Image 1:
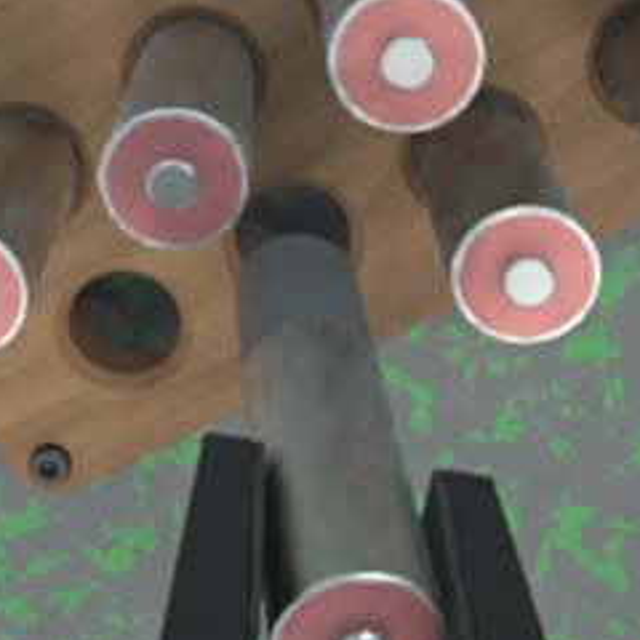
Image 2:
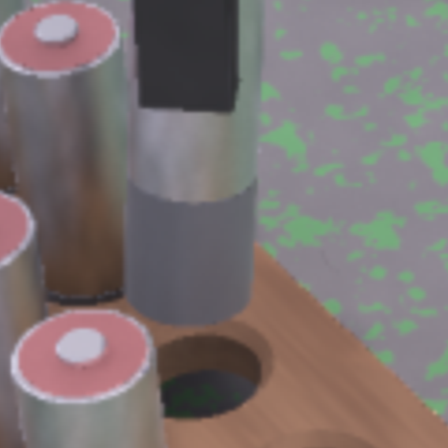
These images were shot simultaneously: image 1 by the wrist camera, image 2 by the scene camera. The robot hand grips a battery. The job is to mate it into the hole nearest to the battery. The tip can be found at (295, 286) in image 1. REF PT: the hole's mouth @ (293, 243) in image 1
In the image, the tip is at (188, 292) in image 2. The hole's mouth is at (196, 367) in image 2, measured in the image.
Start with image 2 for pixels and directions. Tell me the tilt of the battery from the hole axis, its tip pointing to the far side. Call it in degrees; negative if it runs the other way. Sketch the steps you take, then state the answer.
If it were straight, the battery would be seen about 50° from end-on
It's seen about 55° from end-on
Its rear end leans 55 - 50 = 5° to the far side, so its tip points to the near side
Answer: -5
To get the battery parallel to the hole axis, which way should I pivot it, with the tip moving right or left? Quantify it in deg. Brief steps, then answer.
Tip at (188, 292)
20 mm back along its center line: (193, 143)
If it were straight, that would be at (171, 153)
The difference has a component of 22.5 px right
At about 9.24 px/mm, that's 22.5 / 9.24 = 2.4 mm
Its rear end leans asin(2.4 / 20) = 7° that way, so its tip points left
Answer: right, 7°
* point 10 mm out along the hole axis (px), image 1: (295, 280)
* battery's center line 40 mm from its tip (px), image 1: (341, 549)
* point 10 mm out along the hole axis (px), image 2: (188, 301)
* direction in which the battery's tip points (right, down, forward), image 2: [-0.11, 0.85, 0.51]
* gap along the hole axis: 11.2 mm
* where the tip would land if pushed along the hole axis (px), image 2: (197, 367)
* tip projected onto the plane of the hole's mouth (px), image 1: (293, 244)
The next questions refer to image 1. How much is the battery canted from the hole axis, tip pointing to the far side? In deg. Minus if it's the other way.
-7
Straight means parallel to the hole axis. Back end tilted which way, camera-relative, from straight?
Away from the camera.
